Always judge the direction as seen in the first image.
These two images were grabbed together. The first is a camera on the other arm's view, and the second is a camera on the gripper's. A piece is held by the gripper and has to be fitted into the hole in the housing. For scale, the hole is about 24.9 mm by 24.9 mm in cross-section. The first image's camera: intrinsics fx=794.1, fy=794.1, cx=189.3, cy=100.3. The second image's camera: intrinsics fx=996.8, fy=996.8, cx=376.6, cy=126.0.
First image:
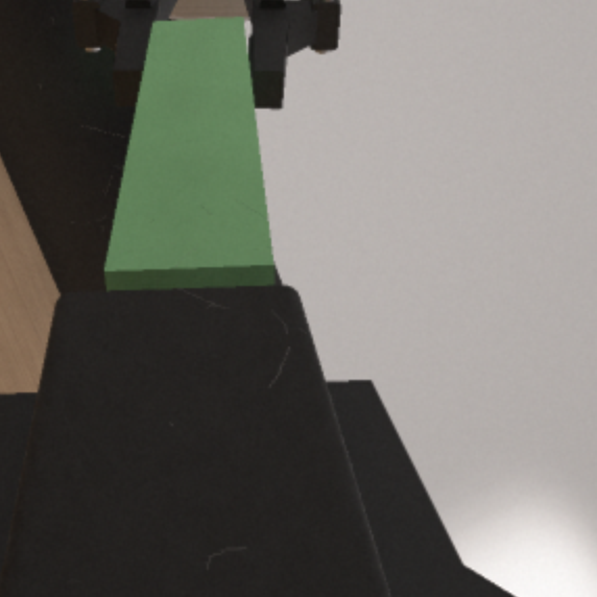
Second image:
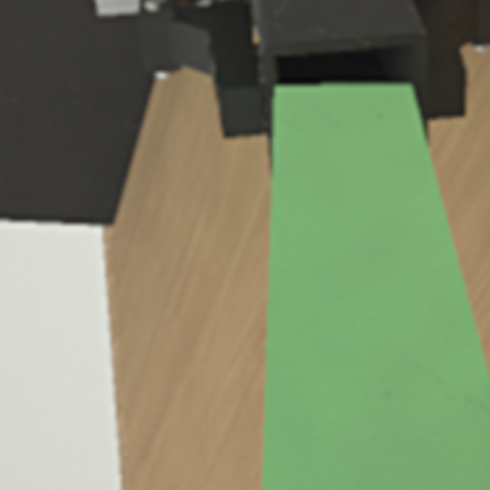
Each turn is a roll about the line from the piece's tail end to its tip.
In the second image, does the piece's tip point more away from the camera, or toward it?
Away
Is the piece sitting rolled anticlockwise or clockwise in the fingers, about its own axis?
Anticlockwise
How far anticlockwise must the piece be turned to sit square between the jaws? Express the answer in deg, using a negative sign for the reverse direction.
-3
